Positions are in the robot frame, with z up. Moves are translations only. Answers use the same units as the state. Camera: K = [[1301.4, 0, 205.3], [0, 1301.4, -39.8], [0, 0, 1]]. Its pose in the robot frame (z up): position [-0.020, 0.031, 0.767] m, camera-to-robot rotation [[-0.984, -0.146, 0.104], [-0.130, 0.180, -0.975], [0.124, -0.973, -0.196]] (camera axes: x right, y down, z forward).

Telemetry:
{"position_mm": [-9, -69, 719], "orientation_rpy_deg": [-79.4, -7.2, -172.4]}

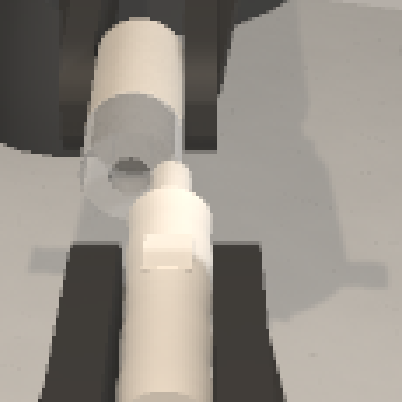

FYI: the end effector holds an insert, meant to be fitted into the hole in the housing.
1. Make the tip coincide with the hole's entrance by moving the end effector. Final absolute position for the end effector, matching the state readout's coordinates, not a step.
[-5, -71, 717]

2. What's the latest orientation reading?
[-79.4, -7.2, -172.4]
